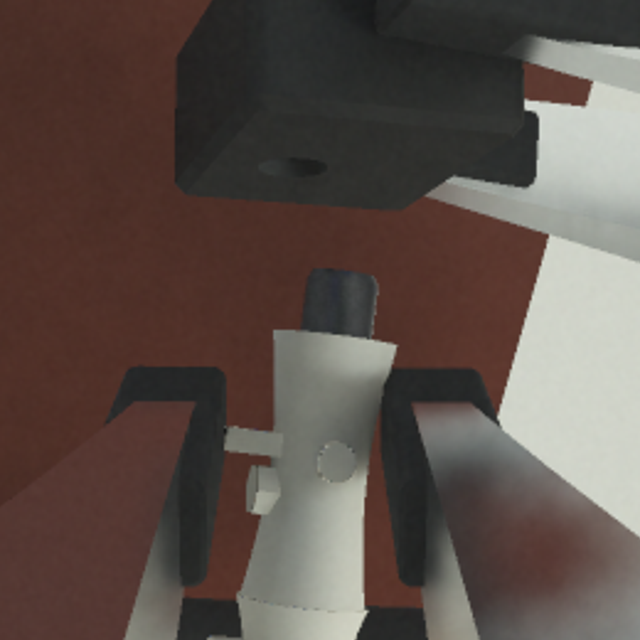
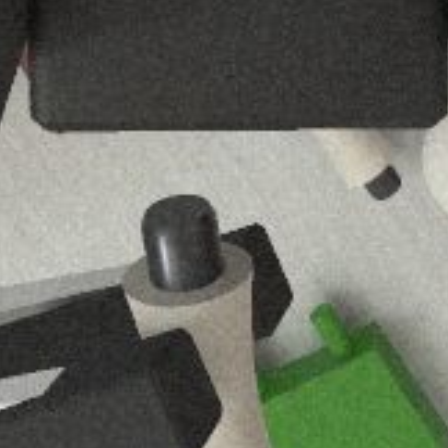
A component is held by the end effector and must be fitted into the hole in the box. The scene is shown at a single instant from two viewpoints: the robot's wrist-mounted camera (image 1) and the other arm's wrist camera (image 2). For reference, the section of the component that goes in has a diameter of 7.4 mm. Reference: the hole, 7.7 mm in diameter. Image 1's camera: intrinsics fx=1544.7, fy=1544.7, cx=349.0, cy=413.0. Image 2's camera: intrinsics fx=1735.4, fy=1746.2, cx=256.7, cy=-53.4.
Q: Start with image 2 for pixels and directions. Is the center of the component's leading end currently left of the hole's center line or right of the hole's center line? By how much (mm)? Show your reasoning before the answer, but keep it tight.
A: Leading end at (177, 209), hole at (257, 70)
Gap along the axis ≈ 12.8 mm
Pushed straight in, it lands at (175, 80)
Its miss has a component of 82.2 px left
Scale that way ≈ 10.54 px/mm
Offset = 82.2 / 10.54 = 7.8 mm
Answer: Left, 7.8 mm
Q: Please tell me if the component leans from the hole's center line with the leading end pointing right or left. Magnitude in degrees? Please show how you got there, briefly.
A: Leading end at (177, 209)
20 mm back along its center line: (207, 391)
If it were straight, that would be at (179, 402)
The difference has a component of 27.0 px right
At about 10.14 px/mm, that's 27.0 / 10.14 = 2.7 mm
Its rear end leans asin(2.7 / 20) = 8° that way, so its leading end points left
Answer: Left, 8 deg
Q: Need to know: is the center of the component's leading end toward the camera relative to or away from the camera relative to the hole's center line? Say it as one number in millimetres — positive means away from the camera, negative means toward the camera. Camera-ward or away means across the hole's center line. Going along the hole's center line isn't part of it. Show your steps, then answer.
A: Image 2: leading end at (177, 209), hole at (257, 70)
Image 1: leading end at (343, 273), hole at (293, 167)
Let g be the gap along the axis, d the offset away from image 2's camera, and s the offset to the right in image 2
s ≈ -7.8 mm
In image 2 it looks 13.2 mm out along the axis: 0.96 g - 0.29 d - 0.01 s = 13.2
In image 1 it looks 5.1 mm across the axis (right is positive): -0.96 d - 0.29 s = 5.1
Solving: g = 12.8 mm, d = -3.0 mm
Answer: -3.0
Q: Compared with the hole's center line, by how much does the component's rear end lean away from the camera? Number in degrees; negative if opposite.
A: +5
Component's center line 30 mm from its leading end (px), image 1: (306, 563)
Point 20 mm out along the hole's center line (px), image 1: (293, 351)
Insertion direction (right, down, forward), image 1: [0.00, -0.99, 0.11]
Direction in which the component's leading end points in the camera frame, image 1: [0.12, -0.99, 0.01]
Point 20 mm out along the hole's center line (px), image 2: (257, 266)
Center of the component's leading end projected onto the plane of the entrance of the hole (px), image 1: (343, 151)
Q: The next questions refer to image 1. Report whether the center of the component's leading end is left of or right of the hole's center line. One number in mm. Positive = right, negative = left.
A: +5.2
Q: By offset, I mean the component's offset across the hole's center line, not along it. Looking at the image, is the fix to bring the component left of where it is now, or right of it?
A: The fix is to bring it left.
